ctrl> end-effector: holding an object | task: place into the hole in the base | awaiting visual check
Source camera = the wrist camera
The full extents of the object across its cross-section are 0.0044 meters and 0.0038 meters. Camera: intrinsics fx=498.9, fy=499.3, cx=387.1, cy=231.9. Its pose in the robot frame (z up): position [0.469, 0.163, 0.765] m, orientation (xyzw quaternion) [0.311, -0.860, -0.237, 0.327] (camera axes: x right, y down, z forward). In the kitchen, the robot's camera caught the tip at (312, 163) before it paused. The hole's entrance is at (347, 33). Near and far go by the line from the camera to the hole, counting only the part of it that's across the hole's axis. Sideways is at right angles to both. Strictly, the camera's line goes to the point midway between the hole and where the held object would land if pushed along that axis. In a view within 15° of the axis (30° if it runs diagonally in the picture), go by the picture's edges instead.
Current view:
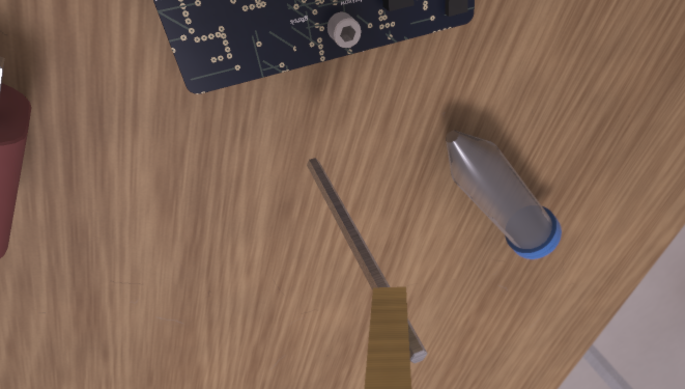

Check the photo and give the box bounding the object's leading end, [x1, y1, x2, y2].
[306, 157, 319, 168]
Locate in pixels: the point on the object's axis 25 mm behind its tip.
(337, 207)
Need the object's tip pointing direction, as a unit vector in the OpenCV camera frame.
[-0.39, -0.62, 0.68]
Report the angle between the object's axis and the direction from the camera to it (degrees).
36
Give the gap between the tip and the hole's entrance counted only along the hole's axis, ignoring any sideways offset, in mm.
9.2
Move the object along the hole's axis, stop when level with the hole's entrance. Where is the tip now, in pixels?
(304, 148)
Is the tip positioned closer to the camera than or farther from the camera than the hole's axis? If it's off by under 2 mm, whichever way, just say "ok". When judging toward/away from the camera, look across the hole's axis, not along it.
Farther
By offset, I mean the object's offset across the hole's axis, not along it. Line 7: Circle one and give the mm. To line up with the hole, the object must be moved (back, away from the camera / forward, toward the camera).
Forward, toward the camera, 22.3 mm
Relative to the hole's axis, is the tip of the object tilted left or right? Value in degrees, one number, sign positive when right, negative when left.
1
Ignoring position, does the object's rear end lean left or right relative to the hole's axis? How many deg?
1 degree left
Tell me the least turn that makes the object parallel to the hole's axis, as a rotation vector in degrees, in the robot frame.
[1, -1, 0]
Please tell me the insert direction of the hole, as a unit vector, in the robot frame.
[0.00, 0.00, -1.00]
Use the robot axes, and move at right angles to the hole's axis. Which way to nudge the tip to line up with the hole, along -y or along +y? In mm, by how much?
37.1 mm -y
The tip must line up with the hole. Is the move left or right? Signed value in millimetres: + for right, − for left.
33.5
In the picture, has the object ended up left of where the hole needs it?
Yes
